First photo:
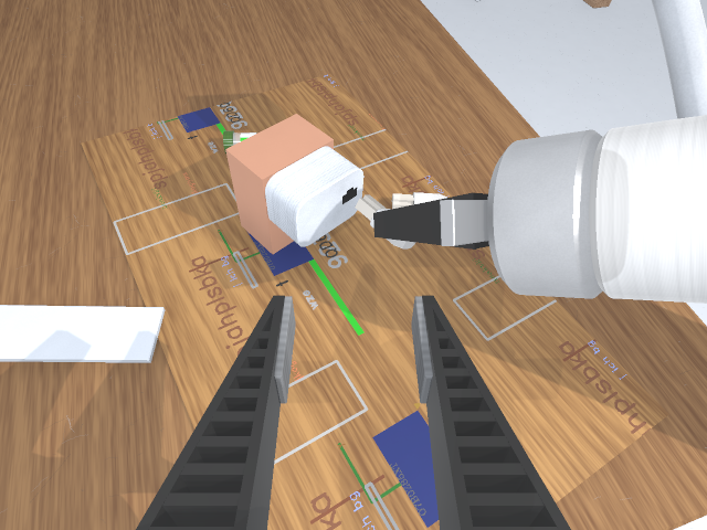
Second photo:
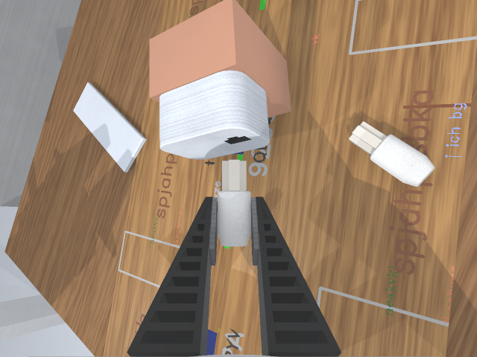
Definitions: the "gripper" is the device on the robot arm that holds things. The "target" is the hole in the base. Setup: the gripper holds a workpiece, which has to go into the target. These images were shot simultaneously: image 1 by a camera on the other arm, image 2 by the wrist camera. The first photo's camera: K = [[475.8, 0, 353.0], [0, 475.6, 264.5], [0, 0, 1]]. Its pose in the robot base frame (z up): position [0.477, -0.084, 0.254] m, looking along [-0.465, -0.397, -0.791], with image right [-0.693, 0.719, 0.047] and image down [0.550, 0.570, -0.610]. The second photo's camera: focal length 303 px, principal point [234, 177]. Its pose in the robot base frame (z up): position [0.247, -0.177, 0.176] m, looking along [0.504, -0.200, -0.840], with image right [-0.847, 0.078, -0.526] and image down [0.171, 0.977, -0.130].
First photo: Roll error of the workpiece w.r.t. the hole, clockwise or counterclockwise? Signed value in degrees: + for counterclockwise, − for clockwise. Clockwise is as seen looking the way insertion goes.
-32

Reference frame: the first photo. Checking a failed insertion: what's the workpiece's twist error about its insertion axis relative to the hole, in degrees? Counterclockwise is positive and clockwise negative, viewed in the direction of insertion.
-32°

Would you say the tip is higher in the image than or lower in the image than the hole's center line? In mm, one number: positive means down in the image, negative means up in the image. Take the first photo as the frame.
-1.6

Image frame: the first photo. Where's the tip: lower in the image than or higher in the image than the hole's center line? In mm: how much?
1.6 mm higher

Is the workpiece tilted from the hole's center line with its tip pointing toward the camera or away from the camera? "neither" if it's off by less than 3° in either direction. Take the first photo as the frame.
neither

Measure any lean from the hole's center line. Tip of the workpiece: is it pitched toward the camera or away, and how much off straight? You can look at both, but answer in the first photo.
Away, 2°

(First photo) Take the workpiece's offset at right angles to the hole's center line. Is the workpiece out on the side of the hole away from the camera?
No

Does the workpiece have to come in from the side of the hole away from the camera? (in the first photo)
No
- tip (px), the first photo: [362, 202]
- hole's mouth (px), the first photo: [349, 195]
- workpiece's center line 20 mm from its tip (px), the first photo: [385, 221]
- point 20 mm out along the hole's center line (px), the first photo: [372, 213]
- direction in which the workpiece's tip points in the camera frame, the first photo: [-0.66, -0.61, 0.44]
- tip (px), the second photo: [234, 161]
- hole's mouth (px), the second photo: [237, 140]
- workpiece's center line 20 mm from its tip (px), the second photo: [234, 202]
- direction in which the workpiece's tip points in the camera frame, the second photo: [0.00, -0.99, 0.16]
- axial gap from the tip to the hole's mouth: 11.8 mm
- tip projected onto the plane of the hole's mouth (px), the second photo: [232, 138]
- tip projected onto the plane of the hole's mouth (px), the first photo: [349, 192]
